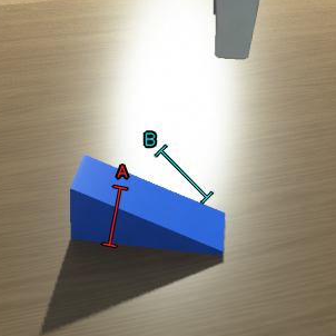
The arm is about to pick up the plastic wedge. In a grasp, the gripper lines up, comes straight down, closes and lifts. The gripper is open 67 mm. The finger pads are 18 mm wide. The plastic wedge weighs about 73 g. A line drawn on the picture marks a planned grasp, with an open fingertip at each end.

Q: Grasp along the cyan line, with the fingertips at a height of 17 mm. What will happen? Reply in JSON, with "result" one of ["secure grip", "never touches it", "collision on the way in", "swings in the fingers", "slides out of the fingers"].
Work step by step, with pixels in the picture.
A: Open fingertips: [160, 150] and [206, 197]
Way in: clear.
Between the pads: nothing. They close 5 mm short of it.
Answer: {"result": "never touches it"}
